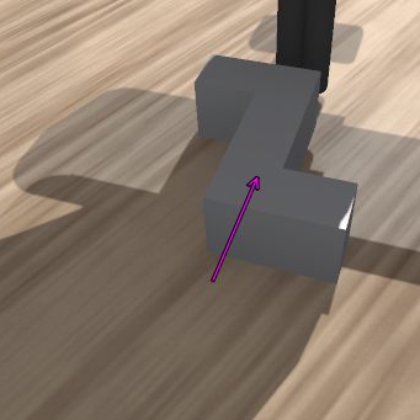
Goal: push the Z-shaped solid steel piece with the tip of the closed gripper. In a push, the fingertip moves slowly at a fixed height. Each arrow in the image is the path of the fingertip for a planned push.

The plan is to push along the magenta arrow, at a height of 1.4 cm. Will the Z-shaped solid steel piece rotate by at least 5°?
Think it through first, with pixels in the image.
The push goes from (212, 280) to (256, 178).
In the image, it goes mostly up.
The center of mass is at (267, 156).
The push's line passes through the center of mass.
Pushing up, through the center of mass, slides it with almost no turn.
Answer: No.
